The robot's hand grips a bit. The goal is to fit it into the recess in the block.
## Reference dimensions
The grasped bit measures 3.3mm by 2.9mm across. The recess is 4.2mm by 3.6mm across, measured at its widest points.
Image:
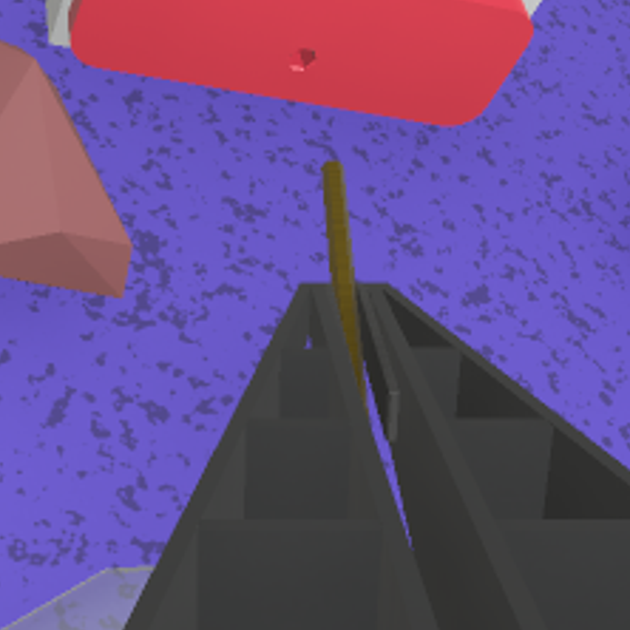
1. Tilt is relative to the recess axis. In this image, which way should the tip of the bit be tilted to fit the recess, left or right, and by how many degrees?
Left, 6 degrees

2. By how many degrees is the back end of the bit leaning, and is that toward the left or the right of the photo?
6°, toward the left.

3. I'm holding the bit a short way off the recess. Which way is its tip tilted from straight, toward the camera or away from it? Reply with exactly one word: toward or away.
away

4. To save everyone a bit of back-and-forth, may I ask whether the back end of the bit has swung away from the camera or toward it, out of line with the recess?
Toward

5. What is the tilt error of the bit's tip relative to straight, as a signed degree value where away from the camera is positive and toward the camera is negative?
+5°
